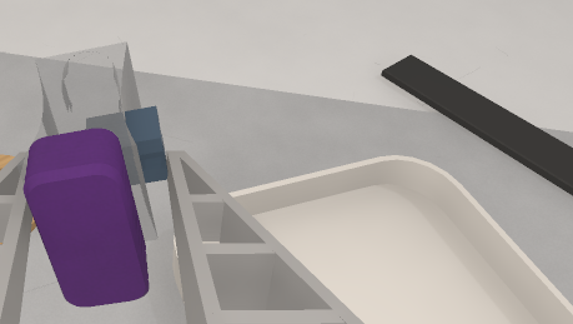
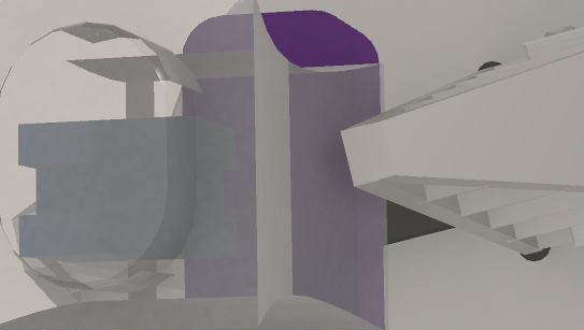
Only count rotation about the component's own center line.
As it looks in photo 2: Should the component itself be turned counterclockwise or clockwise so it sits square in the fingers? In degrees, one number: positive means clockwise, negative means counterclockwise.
-12
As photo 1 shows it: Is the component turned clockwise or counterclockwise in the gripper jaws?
Counterclockwise
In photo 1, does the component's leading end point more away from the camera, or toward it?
Away
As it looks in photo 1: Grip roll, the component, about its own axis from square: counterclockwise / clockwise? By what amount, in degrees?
12° counterclockwise
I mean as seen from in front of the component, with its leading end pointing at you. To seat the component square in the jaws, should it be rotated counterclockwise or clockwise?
Counterclockwise
